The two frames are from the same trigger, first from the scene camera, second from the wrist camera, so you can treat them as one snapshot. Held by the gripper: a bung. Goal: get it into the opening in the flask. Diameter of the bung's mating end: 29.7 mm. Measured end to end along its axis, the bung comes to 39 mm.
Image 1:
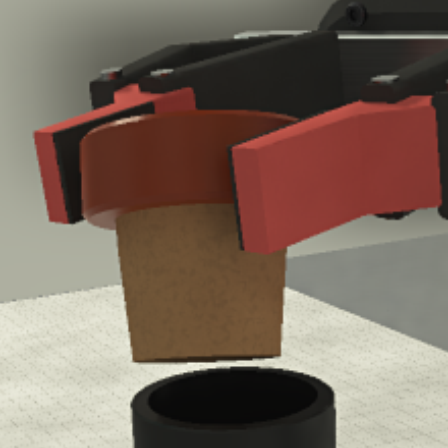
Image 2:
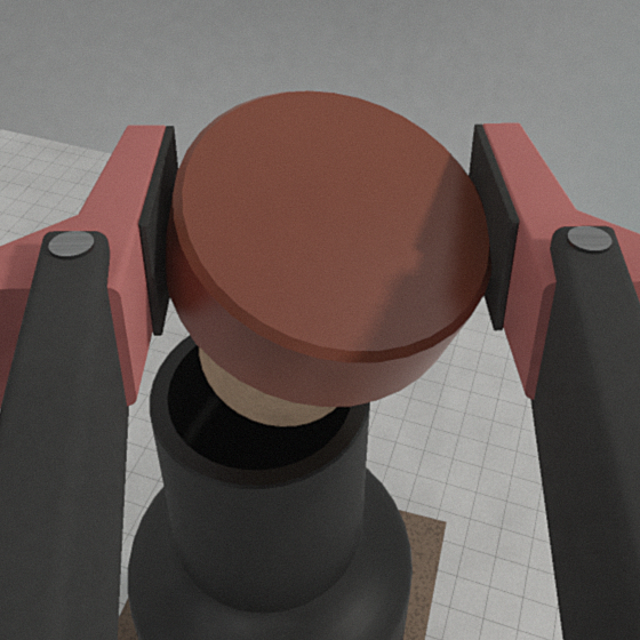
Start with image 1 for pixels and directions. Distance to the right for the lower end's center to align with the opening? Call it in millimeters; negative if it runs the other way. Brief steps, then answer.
Lower end at [206, 359], opening at [232, 396]
Gap along the axis ≈ 6.9 mm
Pushed straight in, it lands at [208, 396]
Its miss has a component of 23.9 px to the left
Scale that way ≈ 5.66 px/mm
Offset = 23.9 / 5.66 = 4.2 mm
=> 4.2

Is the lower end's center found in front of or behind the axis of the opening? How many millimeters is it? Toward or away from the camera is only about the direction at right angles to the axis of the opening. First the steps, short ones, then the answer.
Image 1: lower end at [206, 359], opening at [232, 396]
Image 2: lower end at [279, 349], opening at [260, 390]
Let g be the gap along the axis, d the offset away from image 1's camera, and s the offset to the right in image 1
s ≈ -4.2 mm
In image 1 it looks 6.7 mm out along the axis: 0.95 g + 0.31 d = 6.7
In image 2 it looks 6.2 mm out along the axis: 0.62 g - 0.6 d - 0.5 s = 6.2
Solving: g = 6.9 mm, d = 0.3 mm
=> behind, 0.3 mm

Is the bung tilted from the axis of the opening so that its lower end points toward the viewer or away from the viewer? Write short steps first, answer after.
If it were straight, the bung would be seen about 73° from end-on
It's seen about 92° from end-on
Its back end leans 92 - 73 = 19° away from the viewer, so its lower end points toward the viewer
=> toward
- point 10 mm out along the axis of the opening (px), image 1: [229, 341]
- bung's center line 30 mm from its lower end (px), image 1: [200, 188]
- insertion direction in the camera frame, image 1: [0.05, 0.95, 0.31]
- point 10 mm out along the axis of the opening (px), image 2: [258, 349]
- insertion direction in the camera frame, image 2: [-0.01, 0.77, 0.64]
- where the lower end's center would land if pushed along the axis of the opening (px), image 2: [280, 376]

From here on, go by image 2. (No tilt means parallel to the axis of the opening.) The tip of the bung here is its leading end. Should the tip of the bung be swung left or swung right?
It should be swung right.

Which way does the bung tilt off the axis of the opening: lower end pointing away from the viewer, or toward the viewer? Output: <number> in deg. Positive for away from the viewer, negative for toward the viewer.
15
